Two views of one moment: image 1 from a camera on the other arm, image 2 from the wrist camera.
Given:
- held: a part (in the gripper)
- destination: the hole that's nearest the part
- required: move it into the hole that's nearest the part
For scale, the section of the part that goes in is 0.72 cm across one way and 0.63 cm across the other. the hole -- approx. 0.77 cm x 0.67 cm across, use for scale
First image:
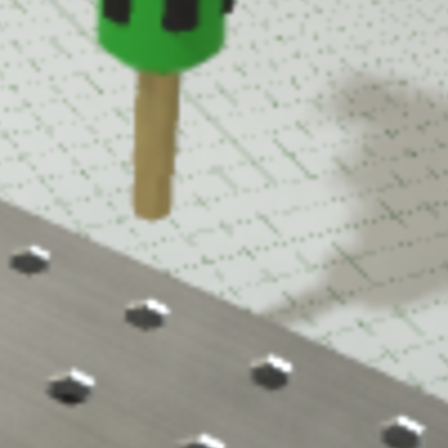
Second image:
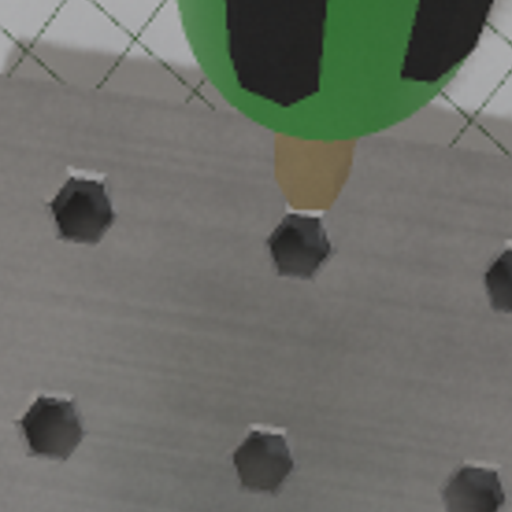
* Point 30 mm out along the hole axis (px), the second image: (323, 116)
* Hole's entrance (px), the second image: (299, 242)
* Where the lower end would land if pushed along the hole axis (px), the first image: (137, 323)
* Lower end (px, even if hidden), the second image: (311, 177)

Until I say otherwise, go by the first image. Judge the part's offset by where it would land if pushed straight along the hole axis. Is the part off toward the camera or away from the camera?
toward the camera

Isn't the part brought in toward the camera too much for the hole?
Yes
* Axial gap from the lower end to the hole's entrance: 25.1 mm

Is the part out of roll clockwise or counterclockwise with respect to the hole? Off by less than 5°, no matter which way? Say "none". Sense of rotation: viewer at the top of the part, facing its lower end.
Counterclockwise
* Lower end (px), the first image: (151, 211)
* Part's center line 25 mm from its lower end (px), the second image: (325, 46)
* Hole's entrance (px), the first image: (146, 314)
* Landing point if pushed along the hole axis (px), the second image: (294, 270)
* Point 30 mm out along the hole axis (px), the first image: (164, 180)

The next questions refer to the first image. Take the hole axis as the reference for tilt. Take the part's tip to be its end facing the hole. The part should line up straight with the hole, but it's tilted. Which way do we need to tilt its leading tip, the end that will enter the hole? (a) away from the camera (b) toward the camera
b

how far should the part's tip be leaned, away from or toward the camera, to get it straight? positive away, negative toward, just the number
-2°

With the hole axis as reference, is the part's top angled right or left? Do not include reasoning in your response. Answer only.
Left

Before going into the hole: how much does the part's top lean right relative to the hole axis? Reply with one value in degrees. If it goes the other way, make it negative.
-3
